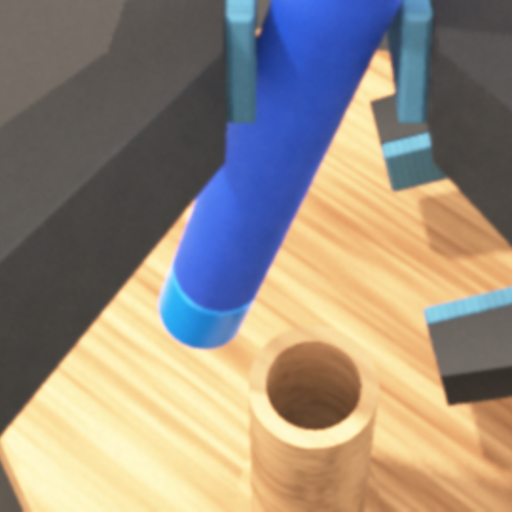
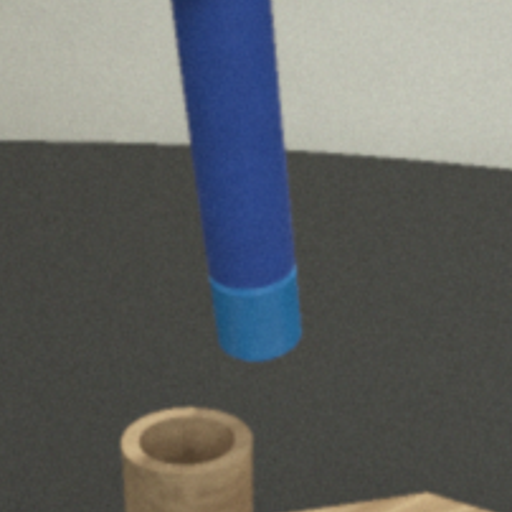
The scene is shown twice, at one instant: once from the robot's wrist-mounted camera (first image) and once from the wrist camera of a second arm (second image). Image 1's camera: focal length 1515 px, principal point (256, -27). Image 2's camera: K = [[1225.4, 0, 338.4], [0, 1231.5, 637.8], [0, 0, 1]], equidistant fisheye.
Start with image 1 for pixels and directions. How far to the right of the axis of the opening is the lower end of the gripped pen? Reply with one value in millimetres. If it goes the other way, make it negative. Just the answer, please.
-13.7

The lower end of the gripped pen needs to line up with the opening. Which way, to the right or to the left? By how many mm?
13.7 mm right

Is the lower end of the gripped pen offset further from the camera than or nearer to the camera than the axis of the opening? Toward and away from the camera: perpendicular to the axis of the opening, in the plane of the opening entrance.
further

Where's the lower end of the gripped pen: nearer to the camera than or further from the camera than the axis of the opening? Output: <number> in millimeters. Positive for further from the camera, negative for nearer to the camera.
6.1
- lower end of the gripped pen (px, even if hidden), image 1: (200, 312)
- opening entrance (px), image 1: (313, 385)
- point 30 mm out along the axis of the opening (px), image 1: (319, 260)
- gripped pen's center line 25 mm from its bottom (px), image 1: (242, 214)
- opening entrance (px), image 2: (186, 439)
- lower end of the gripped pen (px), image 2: (260, 340)
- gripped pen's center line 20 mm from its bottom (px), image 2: (244, 207)
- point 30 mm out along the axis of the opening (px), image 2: (181, 206)
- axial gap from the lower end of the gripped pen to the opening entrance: 7.6 mm
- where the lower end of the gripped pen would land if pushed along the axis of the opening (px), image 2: (259, 393)
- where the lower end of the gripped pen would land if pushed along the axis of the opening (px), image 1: (202, 341)

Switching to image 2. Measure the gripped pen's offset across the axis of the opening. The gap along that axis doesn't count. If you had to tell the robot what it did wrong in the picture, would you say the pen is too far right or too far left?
I'd say it's too far right.

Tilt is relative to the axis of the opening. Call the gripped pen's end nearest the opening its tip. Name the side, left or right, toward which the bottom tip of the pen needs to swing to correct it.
left
